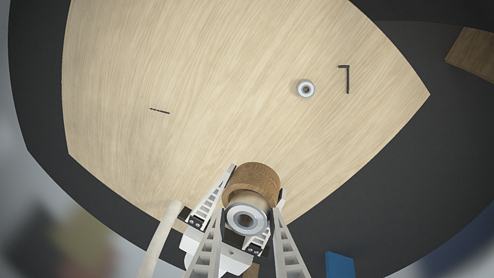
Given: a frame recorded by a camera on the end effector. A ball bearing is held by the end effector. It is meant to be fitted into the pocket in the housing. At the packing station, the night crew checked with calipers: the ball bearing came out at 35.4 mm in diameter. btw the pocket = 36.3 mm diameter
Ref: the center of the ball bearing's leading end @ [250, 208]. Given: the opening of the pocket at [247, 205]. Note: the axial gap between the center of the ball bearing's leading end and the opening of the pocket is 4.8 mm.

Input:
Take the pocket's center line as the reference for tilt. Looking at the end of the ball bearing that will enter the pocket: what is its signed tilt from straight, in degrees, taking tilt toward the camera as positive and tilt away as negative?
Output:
-9.5°

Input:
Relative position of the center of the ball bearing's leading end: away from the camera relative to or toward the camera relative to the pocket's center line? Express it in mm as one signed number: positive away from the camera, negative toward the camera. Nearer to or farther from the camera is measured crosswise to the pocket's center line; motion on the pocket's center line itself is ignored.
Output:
-1.8

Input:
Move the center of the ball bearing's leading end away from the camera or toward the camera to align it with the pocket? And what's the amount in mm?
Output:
Away, 1.8 mm

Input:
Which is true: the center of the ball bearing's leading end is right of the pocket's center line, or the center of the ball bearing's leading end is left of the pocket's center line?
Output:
Right
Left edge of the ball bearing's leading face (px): [230, 201]
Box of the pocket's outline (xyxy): [227, 189, 268, 218]
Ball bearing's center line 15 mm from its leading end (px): [245, 219]
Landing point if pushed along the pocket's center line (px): [251, 204]
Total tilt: 9.6°
